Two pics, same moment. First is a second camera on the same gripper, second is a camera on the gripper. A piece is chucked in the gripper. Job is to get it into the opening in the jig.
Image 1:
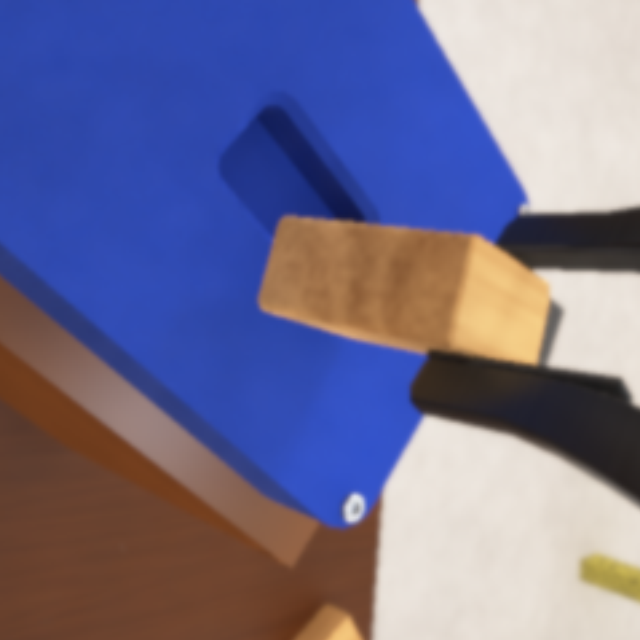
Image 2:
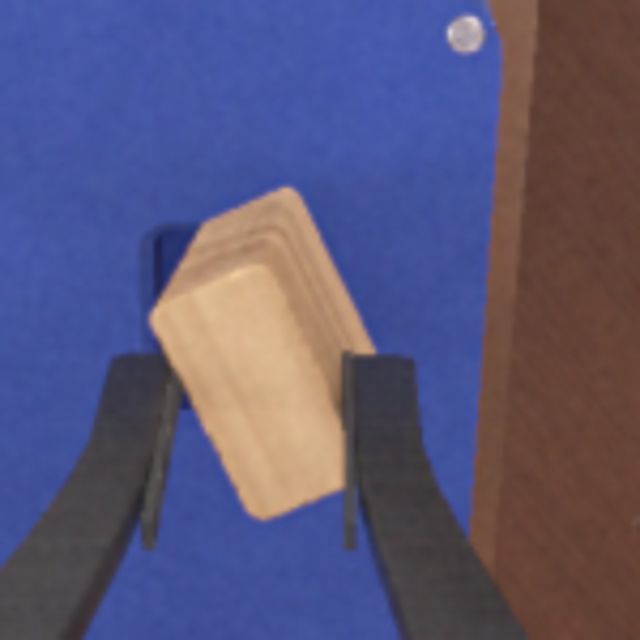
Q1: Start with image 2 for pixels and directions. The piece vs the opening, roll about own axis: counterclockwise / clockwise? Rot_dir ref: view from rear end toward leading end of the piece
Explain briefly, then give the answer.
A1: Across its leading end, its midline runs from (243, 314) to (334, 275)
Matched to the opening, that would run from (238, 293) to (339, 297)
So it's rolled about 27° counterclockwise
Answer: Counterclockwise

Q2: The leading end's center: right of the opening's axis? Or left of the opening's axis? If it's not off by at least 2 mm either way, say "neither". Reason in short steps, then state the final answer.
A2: Leading end at (289, 295), opening at (214, 328)
Gap along the axis ≈ 6.1 mm
Pushed straight in, it lands at (290, 273)
Its miss has a component of 69.3 px right
Scale that way ≈ 6.64 px/mm
Offset = 69.3 / 6.64 = 10.4 mm
Answer: Right

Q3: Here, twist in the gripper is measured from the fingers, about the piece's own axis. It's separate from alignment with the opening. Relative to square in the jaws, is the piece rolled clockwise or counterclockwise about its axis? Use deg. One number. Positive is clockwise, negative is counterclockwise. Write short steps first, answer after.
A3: Across its leading end, its midline runs from (243, 314) to (334, 275)
Square in the fingers, that would run from (238, 293) to (339, 296)
So it's rolled about 26° counterclockwise
Answer: -26

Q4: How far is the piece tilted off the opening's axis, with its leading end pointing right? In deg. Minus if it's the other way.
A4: 5

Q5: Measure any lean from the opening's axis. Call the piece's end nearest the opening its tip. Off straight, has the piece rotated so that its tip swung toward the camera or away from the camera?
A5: Away from the camera

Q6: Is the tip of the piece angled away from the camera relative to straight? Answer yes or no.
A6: yes

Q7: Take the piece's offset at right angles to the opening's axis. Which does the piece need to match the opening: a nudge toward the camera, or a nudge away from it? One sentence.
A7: It needs a nudge away from the camera.

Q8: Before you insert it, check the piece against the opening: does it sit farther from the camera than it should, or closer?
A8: Closer
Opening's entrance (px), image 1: (305, 197)
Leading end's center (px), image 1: (322, 282)
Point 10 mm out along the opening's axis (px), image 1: (340, 195)
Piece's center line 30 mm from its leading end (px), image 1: (472, 306)
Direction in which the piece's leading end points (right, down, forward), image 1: [-0.82, -0.11, 0.56]
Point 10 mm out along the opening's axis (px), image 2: (209, 366)
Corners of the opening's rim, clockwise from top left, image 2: (150, 233), (275, 235), (275, 418), (157, 417)
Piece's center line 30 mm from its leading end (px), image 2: (265, 376)
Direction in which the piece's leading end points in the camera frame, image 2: [0.03, -0.18, 0.98]
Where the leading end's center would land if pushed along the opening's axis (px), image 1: (301, 280)

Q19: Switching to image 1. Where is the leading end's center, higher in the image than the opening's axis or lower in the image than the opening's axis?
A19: Lower

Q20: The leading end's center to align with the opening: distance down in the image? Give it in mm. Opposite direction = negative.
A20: -15.0
